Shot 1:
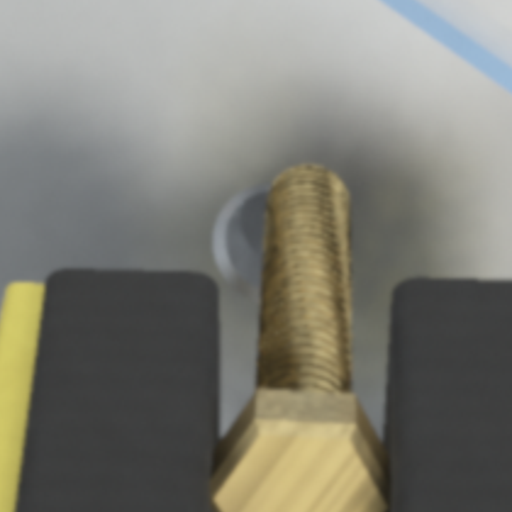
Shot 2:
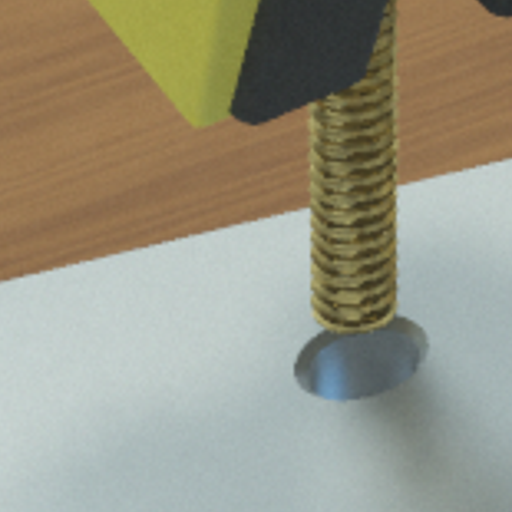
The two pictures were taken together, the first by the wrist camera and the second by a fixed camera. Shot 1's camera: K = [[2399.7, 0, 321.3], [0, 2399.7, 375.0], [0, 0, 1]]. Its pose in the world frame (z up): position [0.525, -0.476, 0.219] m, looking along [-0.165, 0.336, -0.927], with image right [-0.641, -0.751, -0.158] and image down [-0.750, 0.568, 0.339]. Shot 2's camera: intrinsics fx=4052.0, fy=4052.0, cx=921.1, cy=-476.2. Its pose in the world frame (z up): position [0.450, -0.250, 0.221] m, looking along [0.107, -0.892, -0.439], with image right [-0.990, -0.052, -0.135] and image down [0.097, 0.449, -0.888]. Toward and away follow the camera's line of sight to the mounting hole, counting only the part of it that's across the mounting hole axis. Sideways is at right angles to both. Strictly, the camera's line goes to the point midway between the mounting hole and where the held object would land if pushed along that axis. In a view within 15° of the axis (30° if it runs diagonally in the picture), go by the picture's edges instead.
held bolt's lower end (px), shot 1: (308, 201)
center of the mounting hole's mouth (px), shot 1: (275, 245)
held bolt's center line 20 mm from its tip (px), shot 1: (304, 351)
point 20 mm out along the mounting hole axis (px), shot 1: (207, 357)
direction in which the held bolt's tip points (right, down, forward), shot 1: [0.00, -0.45, 0.89]
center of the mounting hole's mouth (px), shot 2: (361, 356)
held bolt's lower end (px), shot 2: (354, 311)
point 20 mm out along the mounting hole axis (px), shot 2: (288, 59)
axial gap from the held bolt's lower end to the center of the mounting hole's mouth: 0.6 mm
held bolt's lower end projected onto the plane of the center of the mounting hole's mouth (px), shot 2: (356, 319)
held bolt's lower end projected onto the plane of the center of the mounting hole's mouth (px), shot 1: (309, 198)
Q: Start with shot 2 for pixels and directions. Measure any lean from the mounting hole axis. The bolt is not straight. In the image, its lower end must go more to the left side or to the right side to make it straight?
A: right
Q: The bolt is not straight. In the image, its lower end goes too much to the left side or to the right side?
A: left
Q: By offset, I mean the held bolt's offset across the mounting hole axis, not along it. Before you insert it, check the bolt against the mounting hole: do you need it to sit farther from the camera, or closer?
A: Closer
